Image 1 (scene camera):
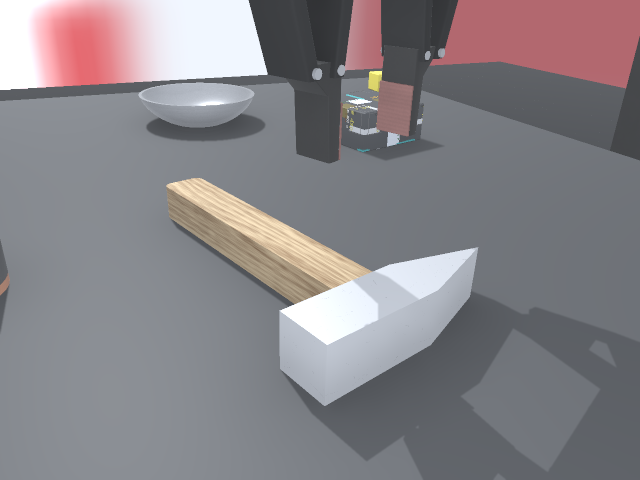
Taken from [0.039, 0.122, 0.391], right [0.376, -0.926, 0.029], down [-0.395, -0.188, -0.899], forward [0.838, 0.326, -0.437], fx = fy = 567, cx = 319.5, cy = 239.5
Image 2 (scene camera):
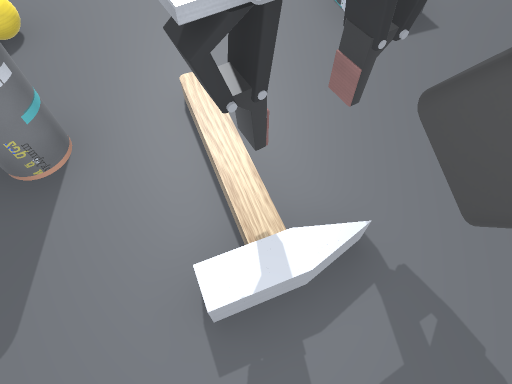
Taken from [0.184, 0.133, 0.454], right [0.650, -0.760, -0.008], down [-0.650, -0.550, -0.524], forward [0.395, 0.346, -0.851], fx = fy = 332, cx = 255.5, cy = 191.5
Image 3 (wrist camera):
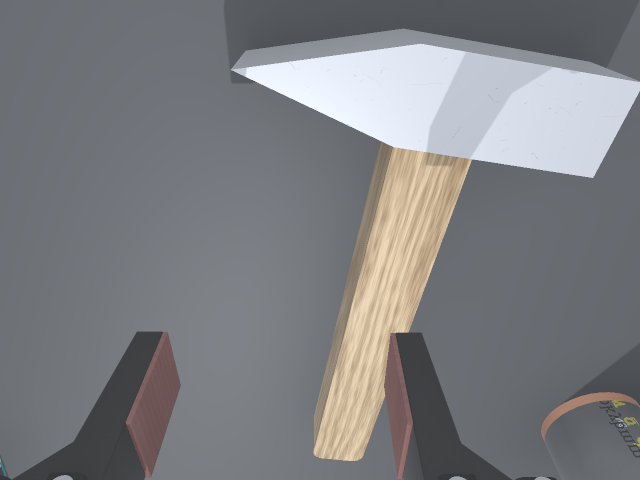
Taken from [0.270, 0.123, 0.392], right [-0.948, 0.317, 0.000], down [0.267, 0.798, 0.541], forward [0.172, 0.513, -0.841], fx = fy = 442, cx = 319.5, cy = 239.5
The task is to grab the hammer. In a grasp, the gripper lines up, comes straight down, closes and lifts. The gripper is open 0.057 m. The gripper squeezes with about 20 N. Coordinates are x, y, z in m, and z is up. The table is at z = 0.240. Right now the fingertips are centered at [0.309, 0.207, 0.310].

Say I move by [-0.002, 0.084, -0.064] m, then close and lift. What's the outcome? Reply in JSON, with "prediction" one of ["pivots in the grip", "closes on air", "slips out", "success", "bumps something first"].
{"prediction": "pivots in the grip"}

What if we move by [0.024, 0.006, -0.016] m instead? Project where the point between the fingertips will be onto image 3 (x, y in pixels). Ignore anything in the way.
[220, 349]

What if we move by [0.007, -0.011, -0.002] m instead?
[240, 334]

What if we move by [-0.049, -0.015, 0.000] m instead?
[452, 270]
